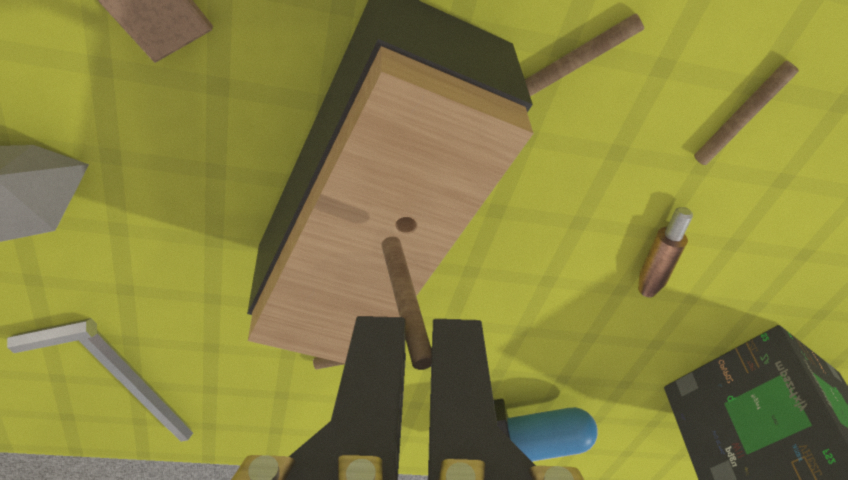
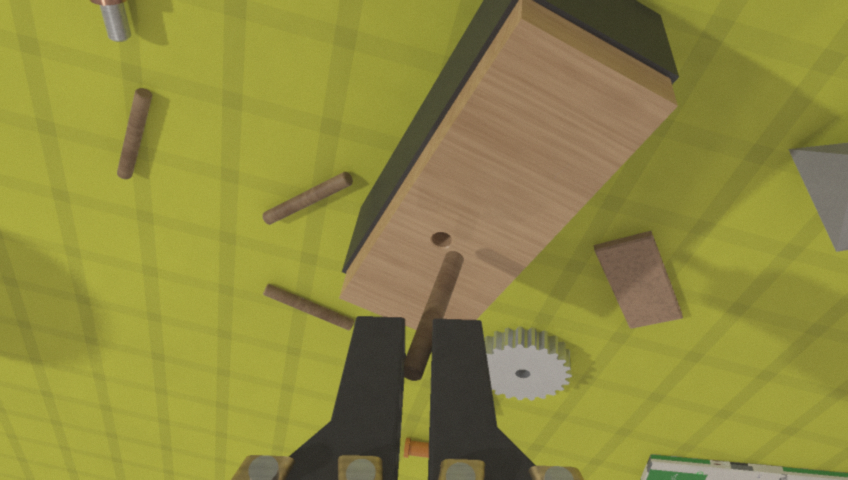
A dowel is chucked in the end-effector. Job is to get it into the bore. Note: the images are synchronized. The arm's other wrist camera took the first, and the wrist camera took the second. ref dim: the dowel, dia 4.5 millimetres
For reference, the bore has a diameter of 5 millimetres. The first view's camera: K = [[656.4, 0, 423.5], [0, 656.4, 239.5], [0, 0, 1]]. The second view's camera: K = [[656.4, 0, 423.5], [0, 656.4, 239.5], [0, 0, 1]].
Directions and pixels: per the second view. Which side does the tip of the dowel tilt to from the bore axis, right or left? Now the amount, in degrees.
Right, 9 degrees
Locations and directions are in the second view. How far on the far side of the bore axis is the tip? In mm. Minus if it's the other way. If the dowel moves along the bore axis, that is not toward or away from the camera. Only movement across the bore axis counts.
-0.4
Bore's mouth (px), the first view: (405, 225)
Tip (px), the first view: (390, 242)
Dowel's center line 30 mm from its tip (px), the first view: (419, 347)
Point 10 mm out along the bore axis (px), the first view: (407, 256)
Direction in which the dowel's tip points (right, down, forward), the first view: [-0.22, -0.68, 0.70]
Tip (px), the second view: (455, 257)
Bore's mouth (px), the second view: (441, 240)
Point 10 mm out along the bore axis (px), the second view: (437, 270)
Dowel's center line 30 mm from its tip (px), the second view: (416, 359)
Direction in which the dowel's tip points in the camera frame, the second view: [0.29, -0.66, 0.69]
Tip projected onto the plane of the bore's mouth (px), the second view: (457, 241)
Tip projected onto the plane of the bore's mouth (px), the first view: (390, 226)
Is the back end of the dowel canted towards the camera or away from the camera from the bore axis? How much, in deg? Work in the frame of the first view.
0 degrees
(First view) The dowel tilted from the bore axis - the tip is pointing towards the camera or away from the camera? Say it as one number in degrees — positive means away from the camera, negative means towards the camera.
0
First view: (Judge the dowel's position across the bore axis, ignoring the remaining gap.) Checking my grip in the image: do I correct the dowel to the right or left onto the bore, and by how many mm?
Right, 3.6 mm
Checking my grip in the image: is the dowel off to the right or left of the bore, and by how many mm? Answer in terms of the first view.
Left, 3.6 mm
